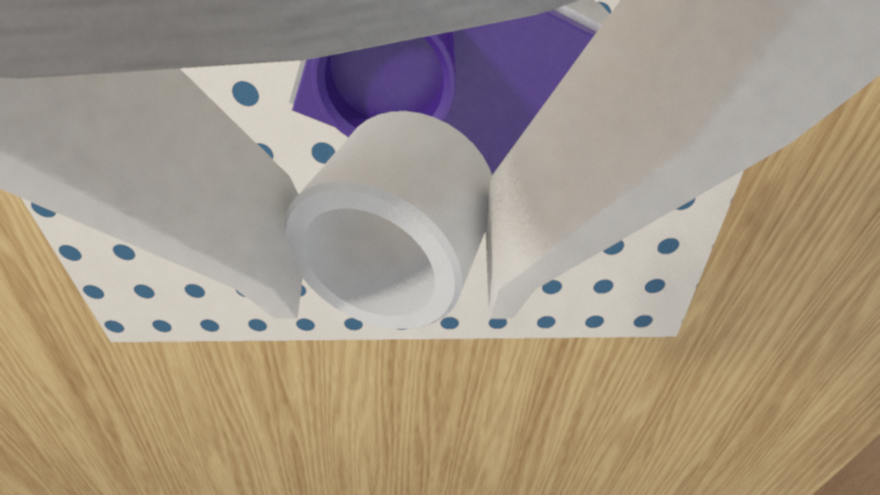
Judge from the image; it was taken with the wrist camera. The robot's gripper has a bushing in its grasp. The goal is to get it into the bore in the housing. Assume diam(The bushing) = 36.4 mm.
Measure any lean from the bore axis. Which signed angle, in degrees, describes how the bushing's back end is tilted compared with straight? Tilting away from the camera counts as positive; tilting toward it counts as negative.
+5°

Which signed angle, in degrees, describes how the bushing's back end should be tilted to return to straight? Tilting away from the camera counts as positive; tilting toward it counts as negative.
-5°

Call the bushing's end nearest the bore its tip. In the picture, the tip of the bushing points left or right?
right

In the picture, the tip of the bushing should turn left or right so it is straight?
left

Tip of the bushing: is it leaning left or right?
Right.

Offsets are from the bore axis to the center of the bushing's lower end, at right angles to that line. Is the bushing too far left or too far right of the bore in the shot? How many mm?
Right, 12 mm

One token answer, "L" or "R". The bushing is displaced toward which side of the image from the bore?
R
